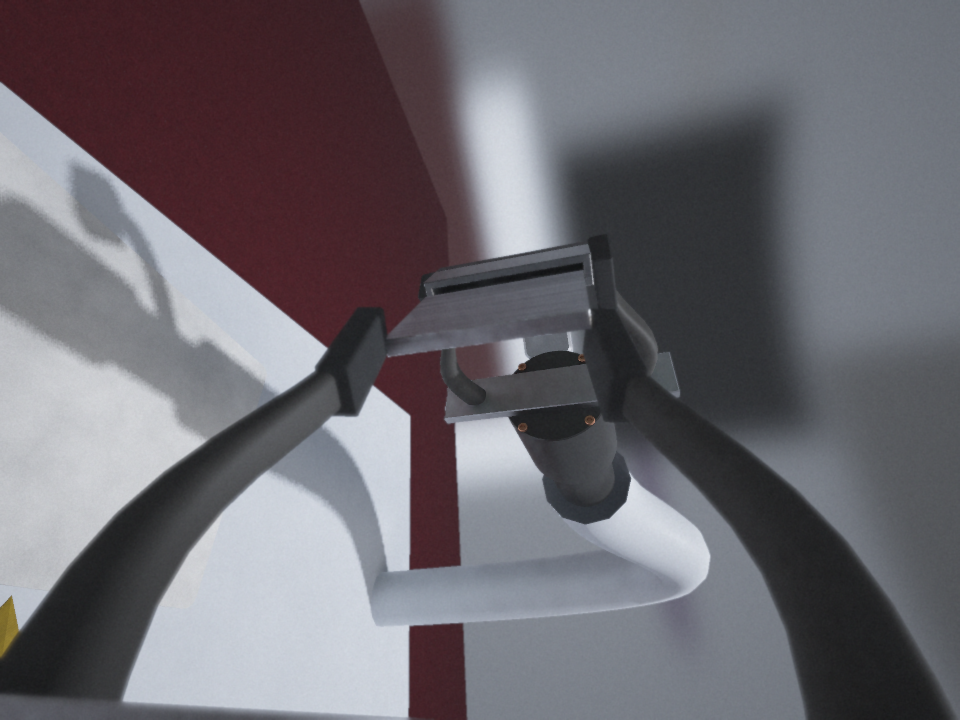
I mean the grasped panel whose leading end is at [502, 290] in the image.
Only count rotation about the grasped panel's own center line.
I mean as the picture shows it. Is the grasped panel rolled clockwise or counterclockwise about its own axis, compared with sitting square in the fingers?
counterclockwise
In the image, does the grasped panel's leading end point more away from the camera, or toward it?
away
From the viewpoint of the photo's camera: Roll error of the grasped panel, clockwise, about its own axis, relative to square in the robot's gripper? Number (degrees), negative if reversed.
-12
